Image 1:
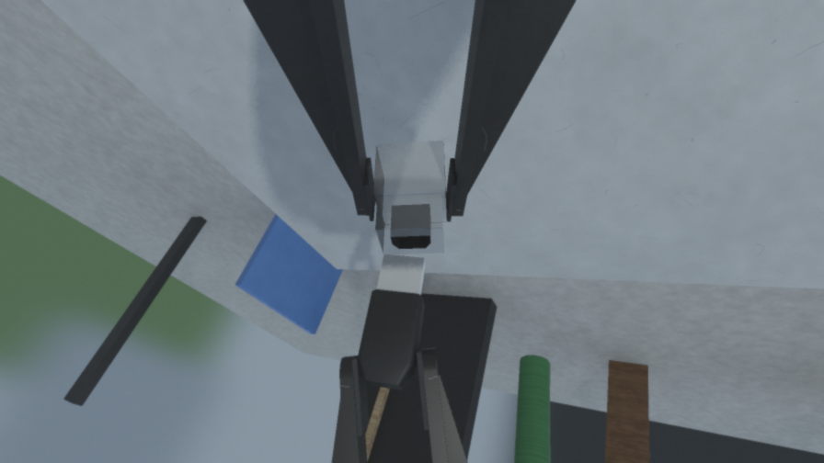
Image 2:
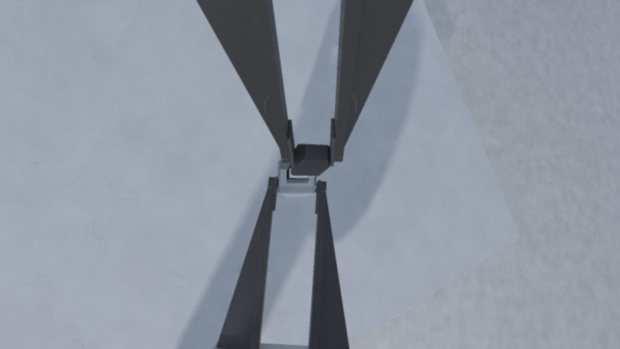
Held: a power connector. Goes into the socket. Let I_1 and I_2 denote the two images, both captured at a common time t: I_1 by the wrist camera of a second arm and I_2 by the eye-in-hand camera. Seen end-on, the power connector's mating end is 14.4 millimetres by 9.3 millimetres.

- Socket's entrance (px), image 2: (297, 172)
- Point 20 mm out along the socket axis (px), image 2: (298, 164)
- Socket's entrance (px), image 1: (411, 242)
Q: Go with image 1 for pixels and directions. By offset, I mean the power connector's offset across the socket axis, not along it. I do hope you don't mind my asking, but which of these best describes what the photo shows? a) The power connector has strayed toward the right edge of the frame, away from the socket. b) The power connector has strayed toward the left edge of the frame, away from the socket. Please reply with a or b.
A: b
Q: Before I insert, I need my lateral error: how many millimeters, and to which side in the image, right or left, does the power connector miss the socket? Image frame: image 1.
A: 2.1 mm, left
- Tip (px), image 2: (301, 170)
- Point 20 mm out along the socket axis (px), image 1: (410, 292)
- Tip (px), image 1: (405, 261)
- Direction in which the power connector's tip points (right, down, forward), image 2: [-0.20, 0.20, 0.96]
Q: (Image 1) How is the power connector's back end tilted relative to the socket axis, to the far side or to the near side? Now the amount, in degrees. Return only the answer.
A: 0°
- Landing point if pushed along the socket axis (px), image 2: (300, 173)
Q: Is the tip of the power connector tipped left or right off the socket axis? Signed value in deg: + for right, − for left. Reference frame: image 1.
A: 8
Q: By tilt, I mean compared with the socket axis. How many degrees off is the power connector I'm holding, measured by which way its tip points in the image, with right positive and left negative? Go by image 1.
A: 8°
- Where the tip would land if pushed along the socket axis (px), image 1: (405, 241)
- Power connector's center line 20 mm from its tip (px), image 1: (395, 314)
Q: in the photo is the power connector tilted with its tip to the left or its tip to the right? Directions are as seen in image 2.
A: left
